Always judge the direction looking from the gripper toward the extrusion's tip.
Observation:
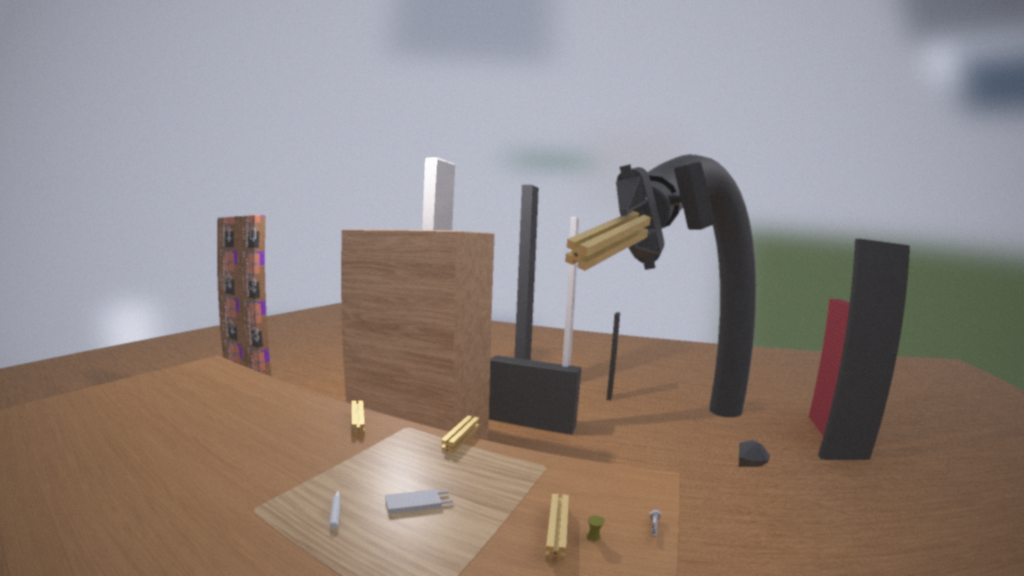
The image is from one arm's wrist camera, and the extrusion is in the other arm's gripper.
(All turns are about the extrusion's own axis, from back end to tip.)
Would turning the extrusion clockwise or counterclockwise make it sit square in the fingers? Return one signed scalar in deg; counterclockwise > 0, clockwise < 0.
-26.4
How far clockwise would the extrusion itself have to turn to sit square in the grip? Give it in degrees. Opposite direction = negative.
26.4
